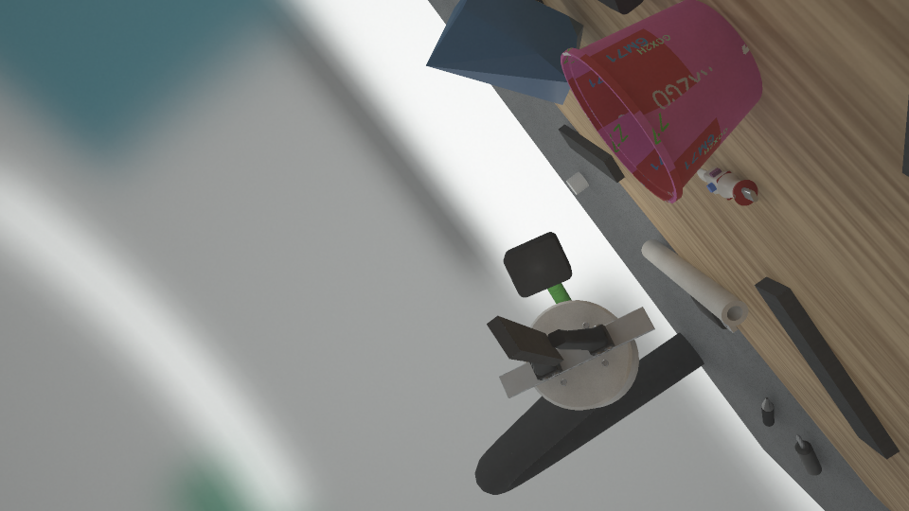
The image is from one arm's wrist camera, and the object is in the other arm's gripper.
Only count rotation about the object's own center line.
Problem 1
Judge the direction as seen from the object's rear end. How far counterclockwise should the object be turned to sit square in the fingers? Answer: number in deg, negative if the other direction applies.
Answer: 9
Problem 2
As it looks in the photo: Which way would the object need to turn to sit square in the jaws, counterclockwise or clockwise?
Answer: Clockwise
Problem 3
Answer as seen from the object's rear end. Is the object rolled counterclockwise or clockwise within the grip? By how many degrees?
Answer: Clockwise, 9°
